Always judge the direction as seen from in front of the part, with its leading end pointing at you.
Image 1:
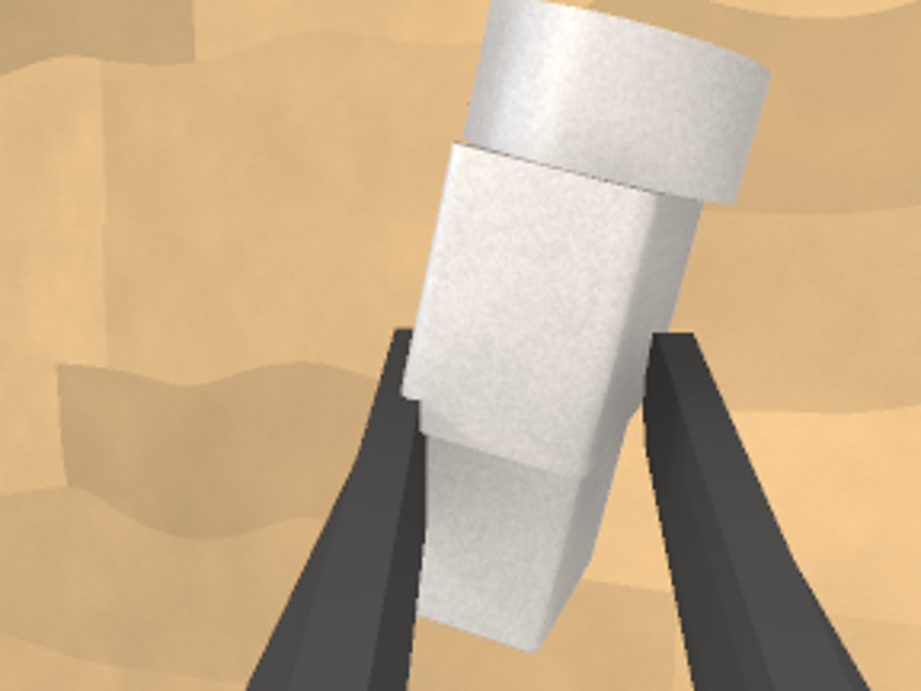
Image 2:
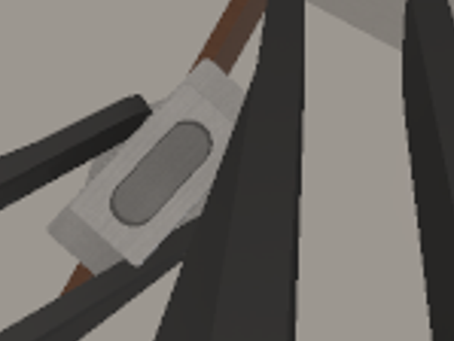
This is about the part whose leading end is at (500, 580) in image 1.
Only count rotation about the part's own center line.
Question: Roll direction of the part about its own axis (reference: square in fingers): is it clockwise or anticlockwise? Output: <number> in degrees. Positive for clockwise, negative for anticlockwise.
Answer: -16

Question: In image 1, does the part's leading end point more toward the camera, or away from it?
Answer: Away

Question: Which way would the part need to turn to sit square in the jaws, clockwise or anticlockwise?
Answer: Clockwise
